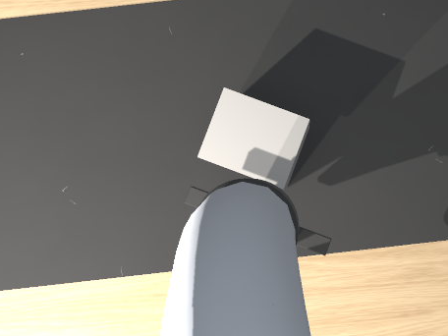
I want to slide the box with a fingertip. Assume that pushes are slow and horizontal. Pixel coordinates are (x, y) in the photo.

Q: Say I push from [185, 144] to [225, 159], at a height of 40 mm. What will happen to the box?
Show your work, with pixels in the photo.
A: In the photo, it goes mostly right.
The center of mass is at [257, 141].
The push's line passes below the center of mass.
Pushing right, below the center of mass, turns it counterclockwise.
Answer: It slides, and turns counterclockwise by about 25° (seen from above).
